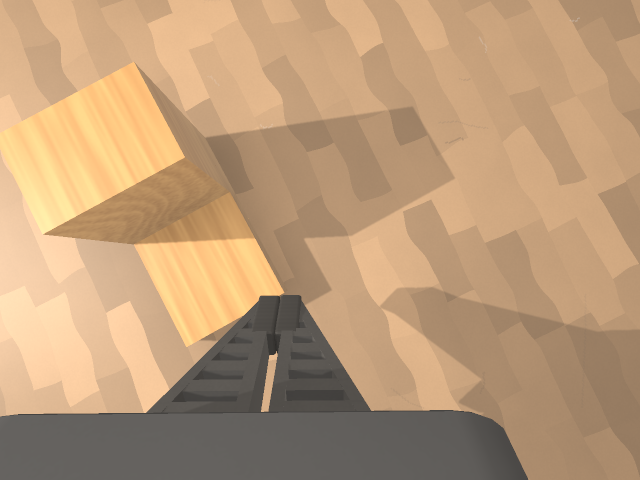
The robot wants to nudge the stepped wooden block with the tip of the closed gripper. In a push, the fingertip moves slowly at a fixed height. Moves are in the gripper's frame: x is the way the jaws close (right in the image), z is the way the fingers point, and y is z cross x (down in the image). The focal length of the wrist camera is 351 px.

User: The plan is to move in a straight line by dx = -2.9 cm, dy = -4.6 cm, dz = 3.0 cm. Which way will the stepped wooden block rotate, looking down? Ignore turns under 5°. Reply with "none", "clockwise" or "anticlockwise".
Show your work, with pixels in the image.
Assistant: The push goes from (281, 305) to (200, 151).
In the image, it goes mostly up.
The center of mass is at (162, 199). Projected to the push's height, it's at (152, 195).
The push's line passes right of the center of mass.
Pushing up, right of the center of mass, turns it counterclockwise.
Answer: anticlockwise

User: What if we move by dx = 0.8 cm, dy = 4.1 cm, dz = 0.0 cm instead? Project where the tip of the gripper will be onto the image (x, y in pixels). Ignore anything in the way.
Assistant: (309, 386)

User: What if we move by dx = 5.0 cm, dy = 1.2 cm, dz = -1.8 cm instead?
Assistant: (437, 370)

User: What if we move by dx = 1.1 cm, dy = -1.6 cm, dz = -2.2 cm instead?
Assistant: (308, 309)

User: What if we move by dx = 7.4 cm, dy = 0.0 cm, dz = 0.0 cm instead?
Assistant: (497, 302)
